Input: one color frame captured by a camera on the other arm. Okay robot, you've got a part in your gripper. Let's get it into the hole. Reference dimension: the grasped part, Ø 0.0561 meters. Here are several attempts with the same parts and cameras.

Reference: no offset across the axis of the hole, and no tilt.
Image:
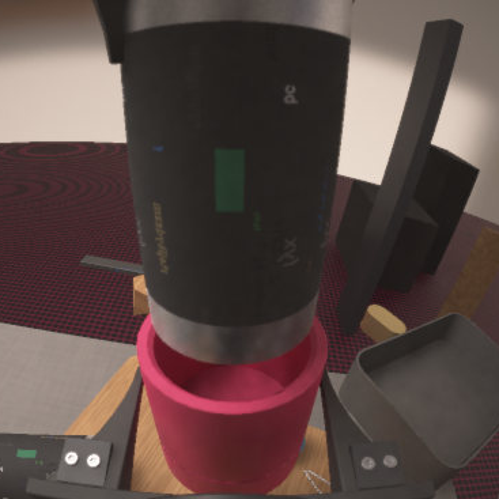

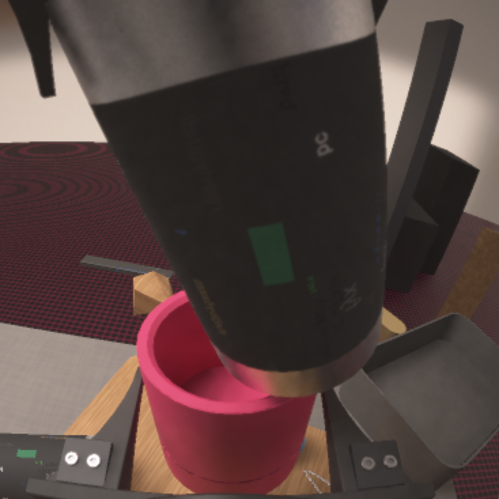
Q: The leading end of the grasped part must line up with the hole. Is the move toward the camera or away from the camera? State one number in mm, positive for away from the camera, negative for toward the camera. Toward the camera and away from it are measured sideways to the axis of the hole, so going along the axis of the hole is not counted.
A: +4.8
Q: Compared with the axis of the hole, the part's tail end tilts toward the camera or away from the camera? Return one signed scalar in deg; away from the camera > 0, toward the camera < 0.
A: -12

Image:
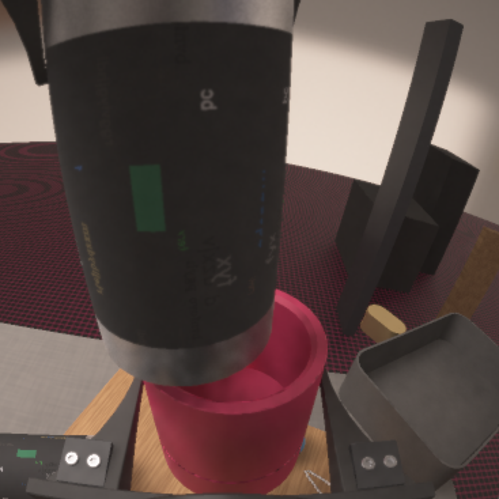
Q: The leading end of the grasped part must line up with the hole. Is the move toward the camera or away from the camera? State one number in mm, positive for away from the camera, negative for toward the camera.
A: +6.4
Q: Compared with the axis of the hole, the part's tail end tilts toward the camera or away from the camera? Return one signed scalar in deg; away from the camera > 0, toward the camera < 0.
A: 0

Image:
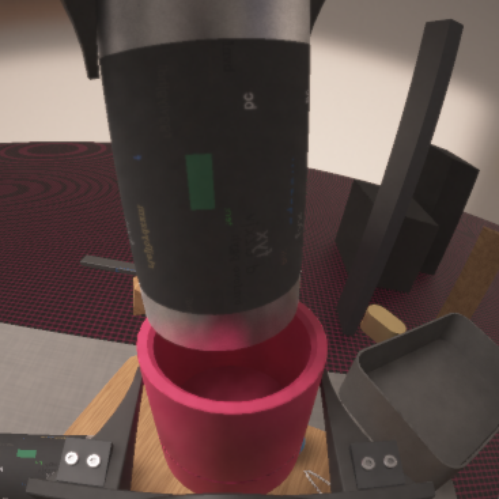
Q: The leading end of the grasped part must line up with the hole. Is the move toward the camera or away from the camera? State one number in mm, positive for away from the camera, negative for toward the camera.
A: -8.7
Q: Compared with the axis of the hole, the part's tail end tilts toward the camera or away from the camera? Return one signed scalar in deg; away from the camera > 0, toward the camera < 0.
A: 0

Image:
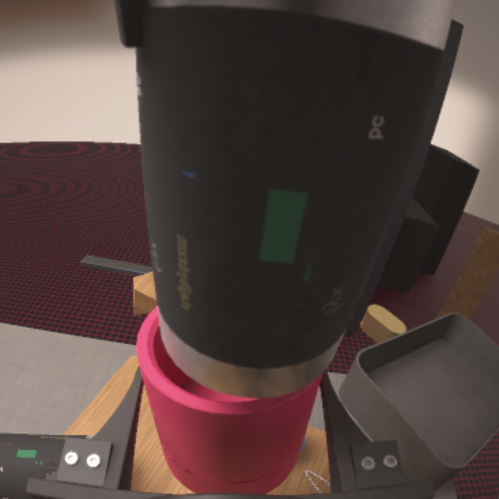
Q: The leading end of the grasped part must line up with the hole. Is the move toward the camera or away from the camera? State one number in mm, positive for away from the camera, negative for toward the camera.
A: +11.4
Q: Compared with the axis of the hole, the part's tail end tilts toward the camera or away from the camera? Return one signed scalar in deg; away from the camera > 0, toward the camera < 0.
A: -9

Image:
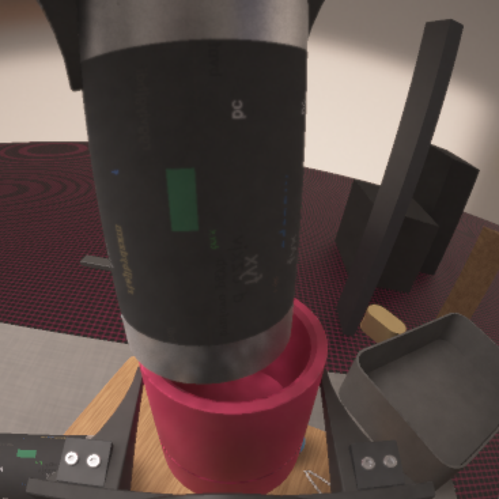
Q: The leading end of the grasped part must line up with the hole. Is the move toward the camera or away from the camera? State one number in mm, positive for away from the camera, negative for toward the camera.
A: +4.2
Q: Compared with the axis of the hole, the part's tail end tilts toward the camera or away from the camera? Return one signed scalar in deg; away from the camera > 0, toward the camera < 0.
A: +3

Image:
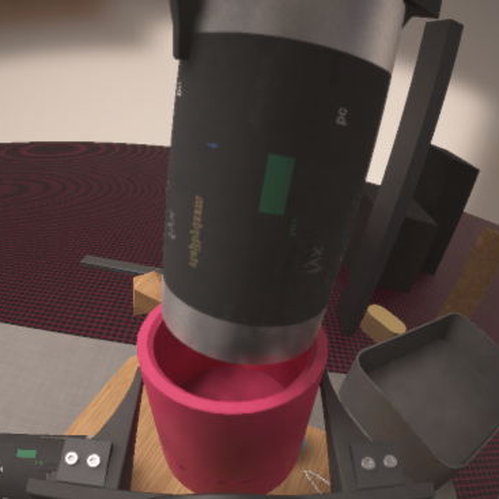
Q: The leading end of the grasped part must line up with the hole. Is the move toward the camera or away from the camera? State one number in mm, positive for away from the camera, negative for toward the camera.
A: -2.0
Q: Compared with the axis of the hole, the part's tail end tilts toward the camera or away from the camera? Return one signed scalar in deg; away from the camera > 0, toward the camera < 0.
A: +3

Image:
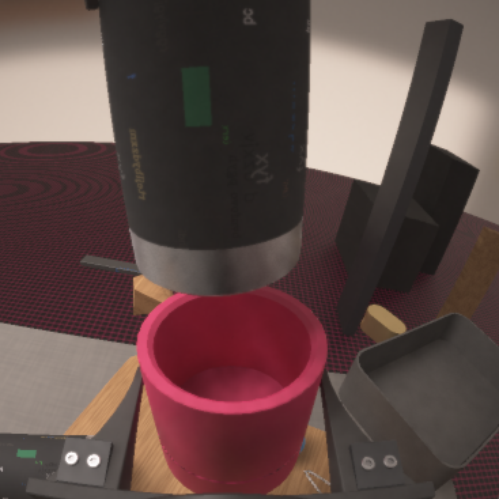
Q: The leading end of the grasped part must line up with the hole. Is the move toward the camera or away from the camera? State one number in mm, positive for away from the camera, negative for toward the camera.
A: -11.2
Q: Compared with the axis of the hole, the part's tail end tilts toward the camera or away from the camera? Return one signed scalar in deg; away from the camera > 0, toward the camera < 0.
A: 0
